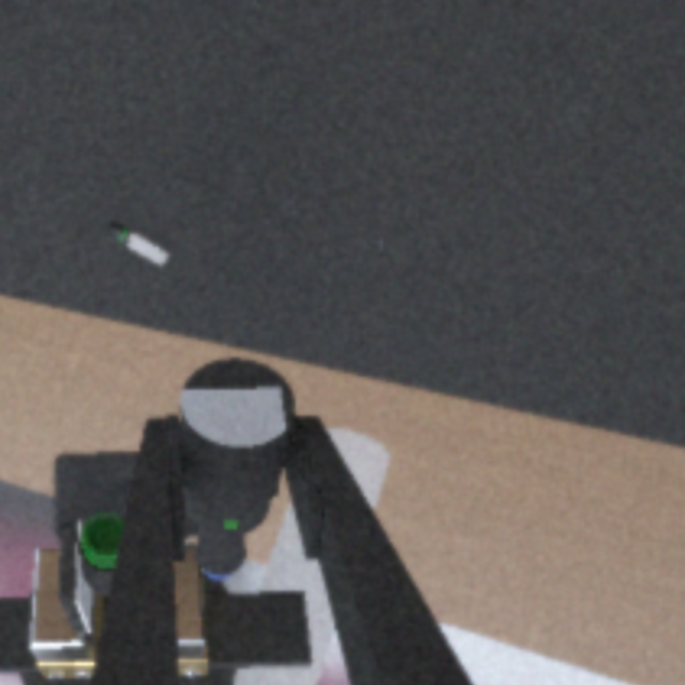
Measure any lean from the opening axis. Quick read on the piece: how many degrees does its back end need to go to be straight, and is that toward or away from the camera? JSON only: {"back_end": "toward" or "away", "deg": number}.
{"back_end": "toward", "deg": 7.6}

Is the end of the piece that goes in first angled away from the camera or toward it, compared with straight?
toward

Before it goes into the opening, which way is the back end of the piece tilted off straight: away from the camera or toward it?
The back end is tilted 7.6° away from the camera.

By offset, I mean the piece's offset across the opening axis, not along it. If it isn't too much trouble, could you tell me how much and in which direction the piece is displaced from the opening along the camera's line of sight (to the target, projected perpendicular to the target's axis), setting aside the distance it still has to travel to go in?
8.7 mm toward the camera

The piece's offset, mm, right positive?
25.9 mm

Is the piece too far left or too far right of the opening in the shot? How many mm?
Right, 25.9 mm

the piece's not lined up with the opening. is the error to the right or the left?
to the right
